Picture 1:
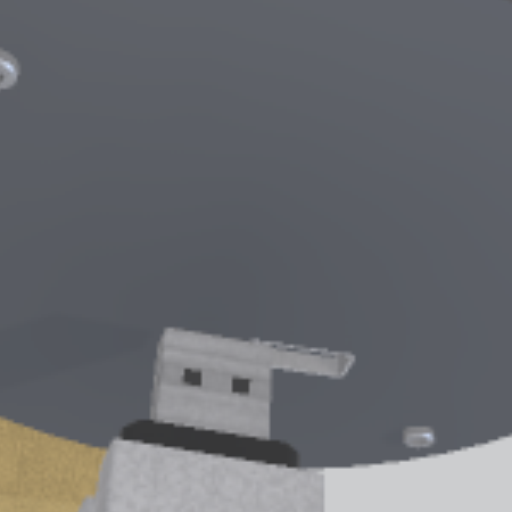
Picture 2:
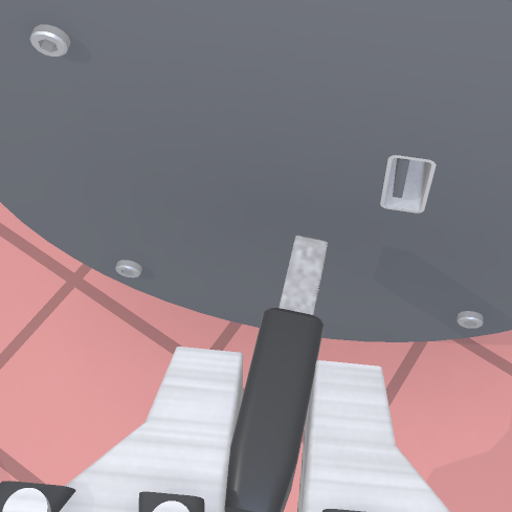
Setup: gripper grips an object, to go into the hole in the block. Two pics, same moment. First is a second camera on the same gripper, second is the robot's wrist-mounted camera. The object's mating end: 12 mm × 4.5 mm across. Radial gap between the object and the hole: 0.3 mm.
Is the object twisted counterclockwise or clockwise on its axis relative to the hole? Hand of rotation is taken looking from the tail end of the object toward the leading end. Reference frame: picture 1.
Clockwise

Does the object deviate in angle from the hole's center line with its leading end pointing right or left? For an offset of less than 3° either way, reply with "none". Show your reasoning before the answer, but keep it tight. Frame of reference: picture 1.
Leading end at (215, 345)
10 mm back along its center line: (208, 428)
If it were straight, that would be at (208, 430)
The difference has a component of 0.5 px right
At about 9.61 px/mm, that's 0.5 / 9.61 = 0.1 mm
Its tail end leans asin(0.1 / 10) = 1° that way, so its leading end points left
Answer: none

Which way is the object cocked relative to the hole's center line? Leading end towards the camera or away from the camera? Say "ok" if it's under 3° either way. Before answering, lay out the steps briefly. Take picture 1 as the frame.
Leading end at (215, 345)
10 mm back along its center line: (208, 428)
If it were straight, that would be at (208, 430)
The difference has a component of 1.6 px towards the camera
At about 4.15 px/mm, that's 1.6 / 4.15 = 0.4 mm
Its tail end leans asin(0.4 / 10) = 2° that way, so its leading end points away from the camera
Answer: ok

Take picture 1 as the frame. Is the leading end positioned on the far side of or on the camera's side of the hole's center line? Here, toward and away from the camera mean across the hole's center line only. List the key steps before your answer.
Picture 1: leading end at (215, 345), hole at (296, 358)
Picture 2: leading end at (309, 256), hole at (406, 185)
Let g be the gap along the axis, d the offset away from picture 1's camera, and s the offset to the right in picture 1
s ≈ -9.5 mm
In picture 1 it looks -1.2 mm out along the axis: 0.88 g + 0.47 d + 0.02 s = -1.2
In picture 2 it looks -12.8 mm across the axis (right is positive): 0.99 d - 0.14 s = -12.8
Solving: g = 6.5 mm, d = -14.3 mm
Answer: Camera's side

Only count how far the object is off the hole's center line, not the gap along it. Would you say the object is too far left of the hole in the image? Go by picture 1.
Yes

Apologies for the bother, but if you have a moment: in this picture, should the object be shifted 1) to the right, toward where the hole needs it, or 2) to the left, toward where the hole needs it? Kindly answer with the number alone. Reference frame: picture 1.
1
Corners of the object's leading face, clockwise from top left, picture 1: (165, 325), (273, 344), (261, 364), (157, 345)
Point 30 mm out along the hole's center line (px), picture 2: (383, 408)
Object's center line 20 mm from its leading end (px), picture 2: (278, 395)
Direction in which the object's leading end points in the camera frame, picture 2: [0.17, -0.79, 0.59]
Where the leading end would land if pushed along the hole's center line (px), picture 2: (316, 217)
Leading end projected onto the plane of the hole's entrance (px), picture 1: (218, 294)
